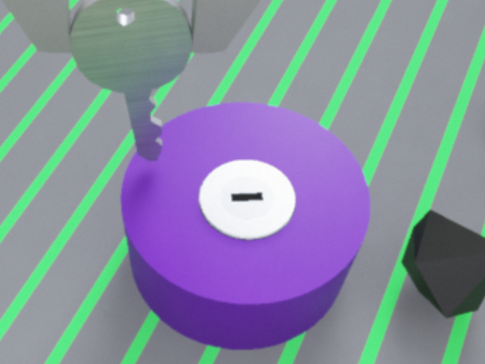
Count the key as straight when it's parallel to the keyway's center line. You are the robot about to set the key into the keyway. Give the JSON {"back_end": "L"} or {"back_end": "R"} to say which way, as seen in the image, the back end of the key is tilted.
{"back_end": "L"}
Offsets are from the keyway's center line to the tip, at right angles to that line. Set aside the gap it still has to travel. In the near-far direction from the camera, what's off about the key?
It's too far from the camera.
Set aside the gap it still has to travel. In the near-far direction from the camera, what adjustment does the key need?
Move it nearer the camera.
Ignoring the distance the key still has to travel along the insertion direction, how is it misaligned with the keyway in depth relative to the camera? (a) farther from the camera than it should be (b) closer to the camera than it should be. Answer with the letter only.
a
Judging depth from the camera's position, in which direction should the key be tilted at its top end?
Toward the camera's position
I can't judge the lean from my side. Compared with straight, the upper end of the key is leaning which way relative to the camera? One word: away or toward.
away
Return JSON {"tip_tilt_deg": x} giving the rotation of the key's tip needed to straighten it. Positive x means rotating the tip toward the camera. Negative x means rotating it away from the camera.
{"tip_tilt_deg": -2}
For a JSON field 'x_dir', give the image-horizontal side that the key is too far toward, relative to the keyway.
left
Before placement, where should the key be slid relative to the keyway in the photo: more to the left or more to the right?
It should be slid more to the right.
